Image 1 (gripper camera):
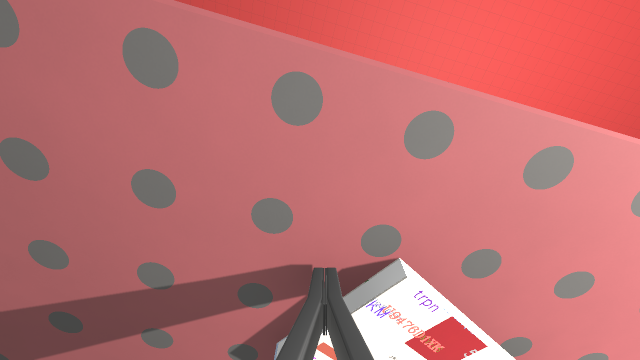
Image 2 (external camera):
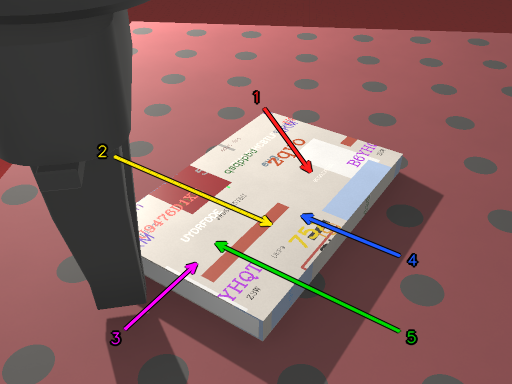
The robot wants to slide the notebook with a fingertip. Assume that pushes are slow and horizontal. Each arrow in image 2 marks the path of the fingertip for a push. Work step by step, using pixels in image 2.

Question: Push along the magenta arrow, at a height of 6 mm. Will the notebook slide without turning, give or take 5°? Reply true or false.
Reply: Center of mass: (265, 198)
Path: (125, 328) to (195, 264)
Looking along the push, its line passes 1 mm right of the center of mass.
That leaves almost no lever to turn it.
Answer: true
